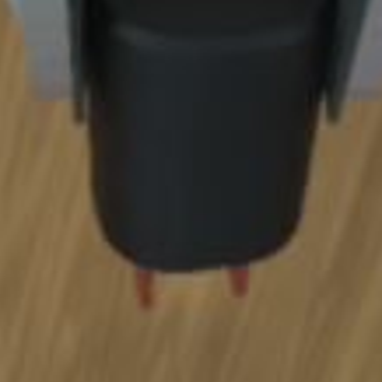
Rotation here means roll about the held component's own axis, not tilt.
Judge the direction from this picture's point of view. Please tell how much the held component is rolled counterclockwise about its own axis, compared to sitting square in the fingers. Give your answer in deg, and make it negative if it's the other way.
9.3
